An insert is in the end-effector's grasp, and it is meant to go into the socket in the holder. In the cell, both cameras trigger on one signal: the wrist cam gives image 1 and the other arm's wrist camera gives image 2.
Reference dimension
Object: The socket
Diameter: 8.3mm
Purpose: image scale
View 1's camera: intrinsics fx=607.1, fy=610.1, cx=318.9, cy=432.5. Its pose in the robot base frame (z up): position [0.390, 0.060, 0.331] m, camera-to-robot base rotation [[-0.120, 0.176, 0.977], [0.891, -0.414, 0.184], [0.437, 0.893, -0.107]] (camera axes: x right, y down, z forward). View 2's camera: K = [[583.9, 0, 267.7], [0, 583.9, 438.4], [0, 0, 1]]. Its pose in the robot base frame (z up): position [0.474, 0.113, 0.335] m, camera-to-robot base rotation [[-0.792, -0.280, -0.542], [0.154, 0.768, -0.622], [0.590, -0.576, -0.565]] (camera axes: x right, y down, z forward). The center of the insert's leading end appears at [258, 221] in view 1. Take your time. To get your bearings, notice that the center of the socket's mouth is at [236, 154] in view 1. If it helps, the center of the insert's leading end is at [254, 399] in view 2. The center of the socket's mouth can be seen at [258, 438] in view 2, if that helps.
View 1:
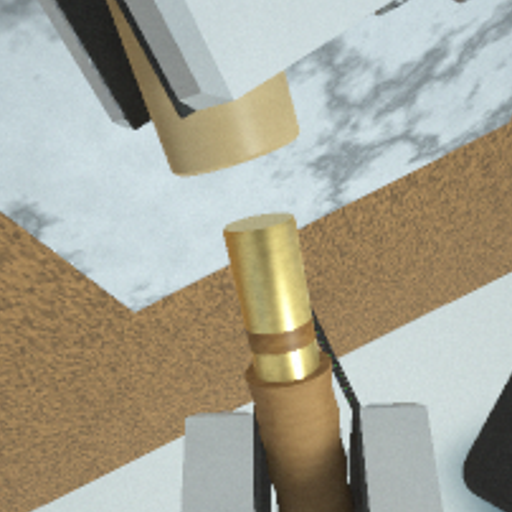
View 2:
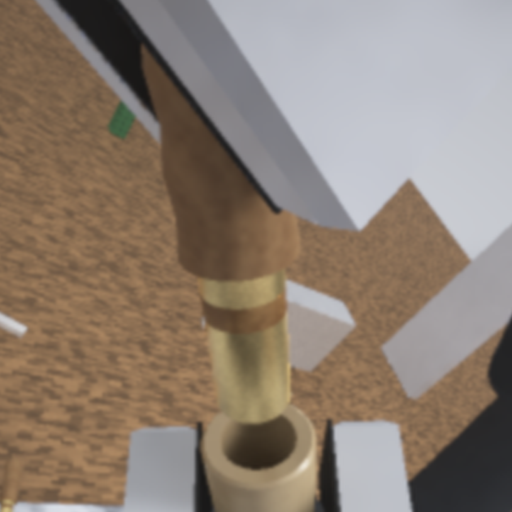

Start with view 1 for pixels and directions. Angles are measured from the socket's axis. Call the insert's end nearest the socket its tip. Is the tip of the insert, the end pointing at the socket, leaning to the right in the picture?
Yes
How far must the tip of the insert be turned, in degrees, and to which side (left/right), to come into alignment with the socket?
6 degrees, left
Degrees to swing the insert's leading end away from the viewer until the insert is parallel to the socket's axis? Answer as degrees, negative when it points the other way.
-2
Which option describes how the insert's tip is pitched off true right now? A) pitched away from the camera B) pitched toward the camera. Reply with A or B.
A
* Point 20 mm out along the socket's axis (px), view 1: [297, 346]
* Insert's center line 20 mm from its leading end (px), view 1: [294, 401]
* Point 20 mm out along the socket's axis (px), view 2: [242, 282]
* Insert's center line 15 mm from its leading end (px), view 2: [239, 257]
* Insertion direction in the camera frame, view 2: [0.05, 0.62, 0.78]
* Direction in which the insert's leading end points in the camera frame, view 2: [0.06, 0.71, 0.70]
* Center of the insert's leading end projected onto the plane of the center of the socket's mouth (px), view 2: [258, 438]
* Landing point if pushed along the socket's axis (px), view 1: [237, 154]
